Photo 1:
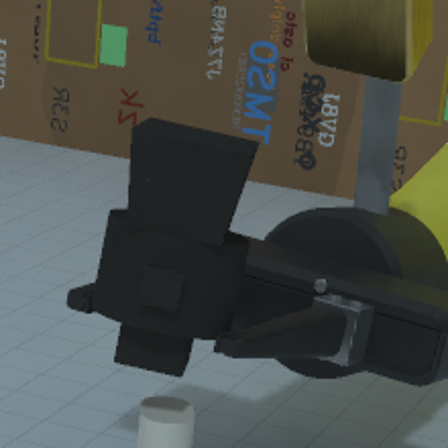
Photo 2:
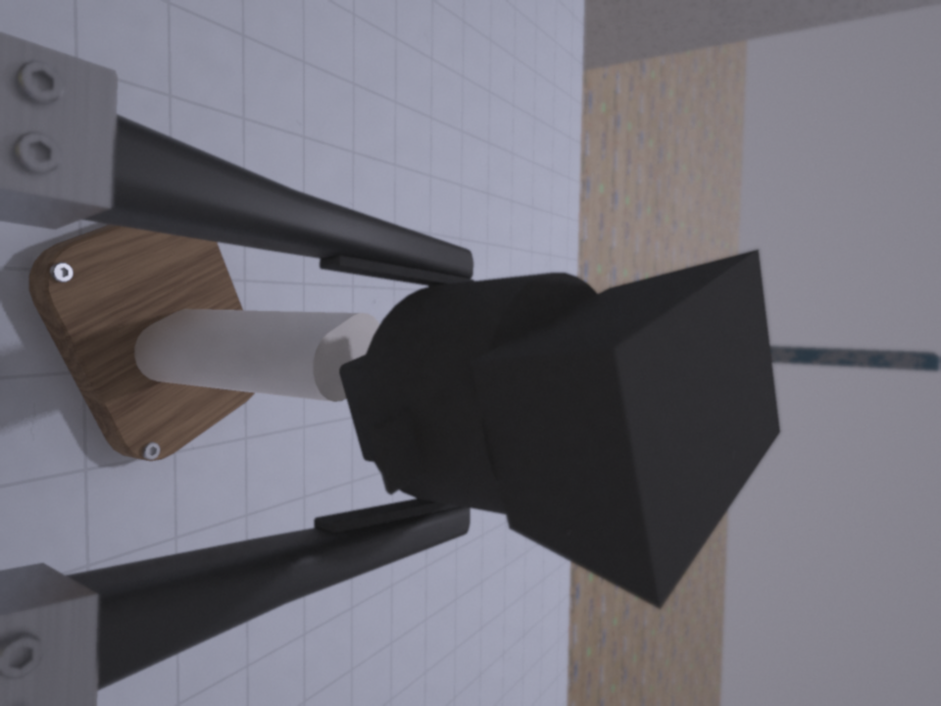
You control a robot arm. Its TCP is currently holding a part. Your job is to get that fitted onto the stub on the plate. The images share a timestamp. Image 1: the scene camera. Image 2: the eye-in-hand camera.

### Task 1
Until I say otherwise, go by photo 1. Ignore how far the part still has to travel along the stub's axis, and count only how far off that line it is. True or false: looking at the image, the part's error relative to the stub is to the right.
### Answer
False
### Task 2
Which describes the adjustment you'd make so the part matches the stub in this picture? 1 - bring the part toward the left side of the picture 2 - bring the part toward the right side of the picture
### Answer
2
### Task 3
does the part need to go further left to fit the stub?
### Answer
no
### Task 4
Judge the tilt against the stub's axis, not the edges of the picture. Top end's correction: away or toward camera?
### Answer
toward
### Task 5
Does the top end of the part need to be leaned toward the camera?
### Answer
Yes
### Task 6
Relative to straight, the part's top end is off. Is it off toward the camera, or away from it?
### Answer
away
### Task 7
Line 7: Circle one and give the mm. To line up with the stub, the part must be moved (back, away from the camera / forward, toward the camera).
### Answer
Forward, toward the camera, 2 mm
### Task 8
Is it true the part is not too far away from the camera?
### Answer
No
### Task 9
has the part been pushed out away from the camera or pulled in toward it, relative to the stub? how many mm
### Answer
pushed out away from the camera, 2 mm
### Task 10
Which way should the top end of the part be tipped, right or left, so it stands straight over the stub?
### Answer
It should be tipped left.
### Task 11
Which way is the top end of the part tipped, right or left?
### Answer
It's tipped right.
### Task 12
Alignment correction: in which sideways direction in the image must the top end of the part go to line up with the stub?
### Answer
Left
